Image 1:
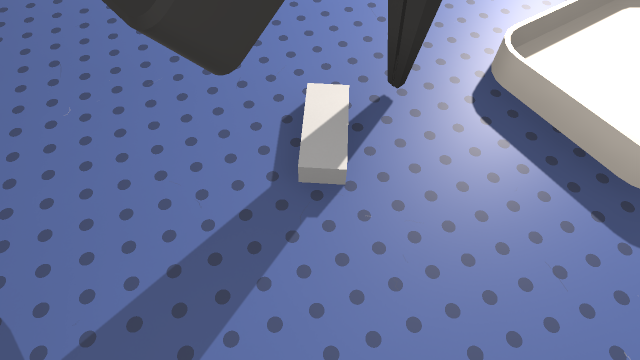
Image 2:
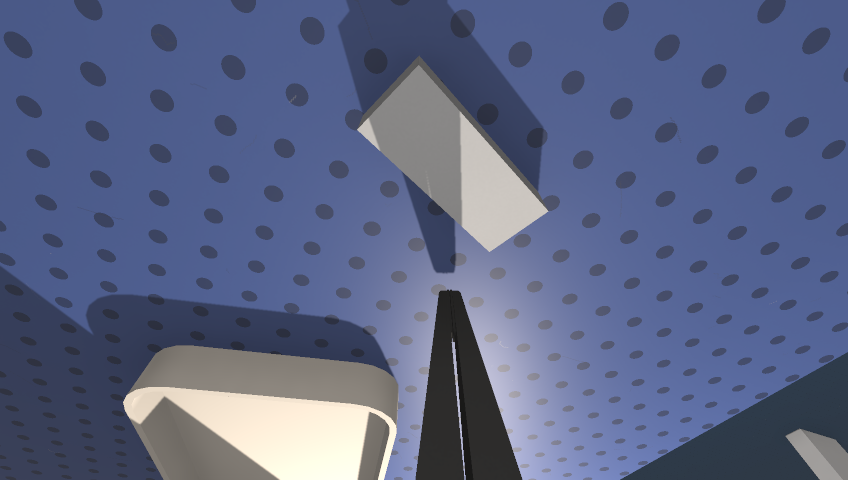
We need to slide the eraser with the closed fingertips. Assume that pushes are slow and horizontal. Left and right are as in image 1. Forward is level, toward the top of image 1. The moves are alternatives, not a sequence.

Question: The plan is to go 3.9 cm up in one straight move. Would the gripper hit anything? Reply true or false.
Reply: false

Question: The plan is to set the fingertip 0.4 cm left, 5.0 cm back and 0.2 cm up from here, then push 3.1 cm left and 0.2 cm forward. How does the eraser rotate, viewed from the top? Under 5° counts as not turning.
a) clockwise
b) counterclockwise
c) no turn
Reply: a

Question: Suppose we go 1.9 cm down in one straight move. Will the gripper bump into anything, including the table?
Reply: Yes.

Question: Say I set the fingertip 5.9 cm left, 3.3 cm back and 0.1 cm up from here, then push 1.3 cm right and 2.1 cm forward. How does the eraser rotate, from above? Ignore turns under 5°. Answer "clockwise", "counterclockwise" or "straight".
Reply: clockwise
